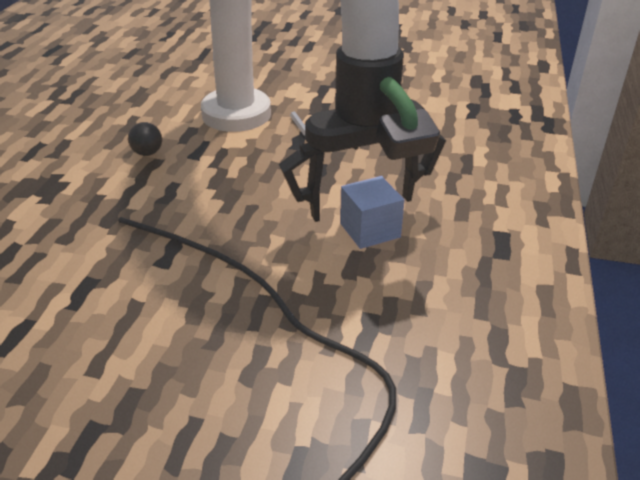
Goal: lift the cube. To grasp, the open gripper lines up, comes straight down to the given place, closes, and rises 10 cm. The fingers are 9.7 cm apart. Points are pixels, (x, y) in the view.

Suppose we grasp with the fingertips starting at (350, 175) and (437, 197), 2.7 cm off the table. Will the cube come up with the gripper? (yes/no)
no
